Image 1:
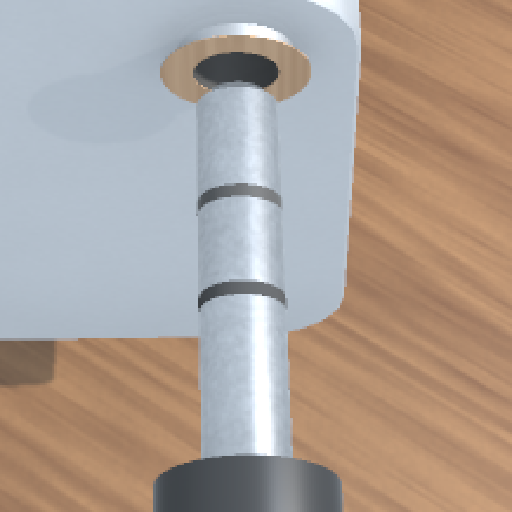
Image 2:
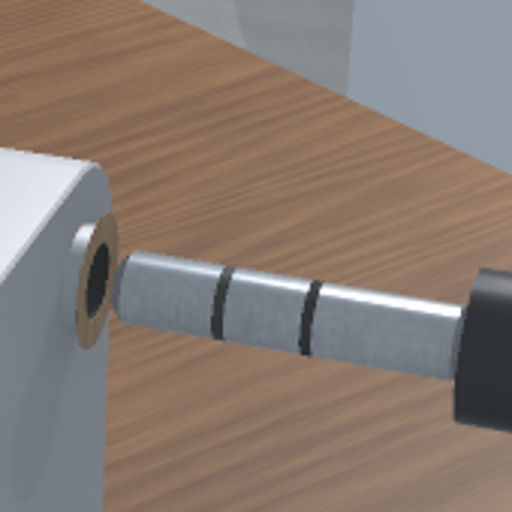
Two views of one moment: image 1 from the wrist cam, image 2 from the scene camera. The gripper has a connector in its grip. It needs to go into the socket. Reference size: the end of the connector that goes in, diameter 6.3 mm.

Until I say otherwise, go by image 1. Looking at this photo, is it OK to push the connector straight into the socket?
Yes. It's lined up and straight, so push it straight in.
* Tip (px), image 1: [236, 95]
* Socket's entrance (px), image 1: [236, 72]
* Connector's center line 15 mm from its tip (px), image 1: [241, 278]
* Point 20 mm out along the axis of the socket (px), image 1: [242, 318]
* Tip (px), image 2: [119, 285]
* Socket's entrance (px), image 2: [97, 281]
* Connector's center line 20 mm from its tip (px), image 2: [349, 324]
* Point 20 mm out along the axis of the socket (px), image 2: [326, 320]
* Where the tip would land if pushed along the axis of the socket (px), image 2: [97, 281]
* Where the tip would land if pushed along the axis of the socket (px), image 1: [236, 72]
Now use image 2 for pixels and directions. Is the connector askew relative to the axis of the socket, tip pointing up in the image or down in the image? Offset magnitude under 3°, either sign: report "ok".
ok
